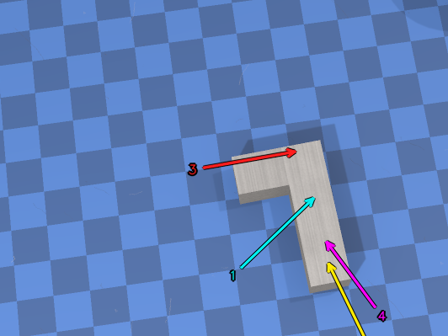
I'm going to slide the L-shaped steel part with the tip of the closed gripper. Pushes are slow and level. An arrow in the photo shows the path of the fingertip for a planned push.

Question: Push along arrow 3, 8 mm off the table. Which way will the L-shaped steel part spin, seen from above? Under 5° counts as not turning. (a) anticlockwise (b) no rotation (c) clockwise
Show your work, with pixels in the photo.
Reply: The push goes from [204, 167] to [294, 151].
In the photo, it goes mostly right.
The center of mass is at [300, 206].
The push's line passes above the center of mass.
Pushing right, above the center of mass, turns it clockwise.
Answer: c
